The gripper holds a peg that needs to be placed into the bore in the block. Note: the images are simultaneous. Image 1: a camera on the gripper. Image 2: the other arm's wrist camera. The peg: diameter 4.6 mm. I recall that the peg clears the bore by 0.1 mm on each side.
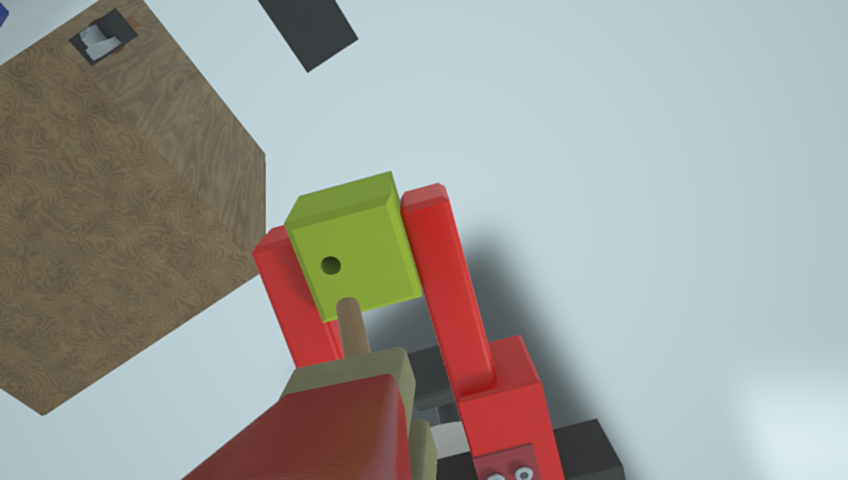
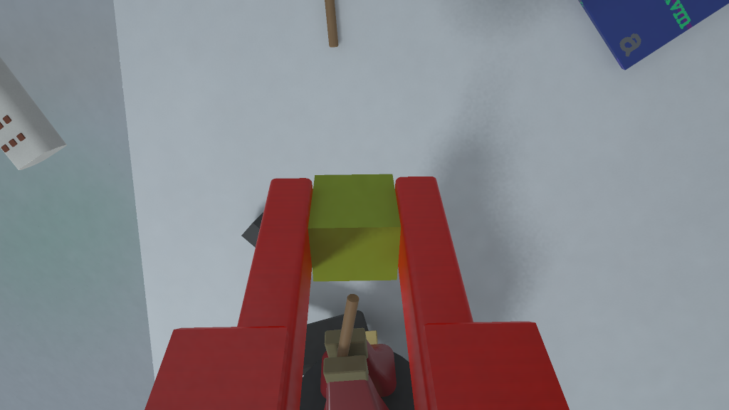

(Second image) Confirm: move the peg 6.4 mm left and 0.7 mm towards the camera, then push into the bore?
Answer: No. That move goes the wrong way. Swing the peg's tail end 8.8 degrees right and 7.7 degrees away from the camera, pivoting on its leading end. Shift the peg 6.4 mm right and 0.7 mm towards the camera. Then slide it straight in.
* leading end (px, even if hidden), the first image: (347, 305)
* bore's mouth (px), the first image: (330, 265)
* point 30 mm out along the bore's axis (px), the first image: (313, 333)
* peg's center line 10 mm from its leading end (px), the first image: (353, 336)
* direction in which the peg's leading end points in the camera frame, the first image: [-0.25, -0.43, 0.87]
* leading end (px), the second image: (353, 297)
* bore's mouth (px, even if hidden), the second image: (371, 251)
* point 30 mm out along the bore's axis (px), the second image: (370, 308)
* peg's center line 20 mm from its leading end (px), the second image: (346, 334)
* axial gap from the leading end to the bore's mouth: 24.1 mm
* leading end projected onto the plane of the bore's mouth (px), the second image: (352, 249)
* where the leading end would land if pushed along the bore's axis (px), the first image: (355, 255)
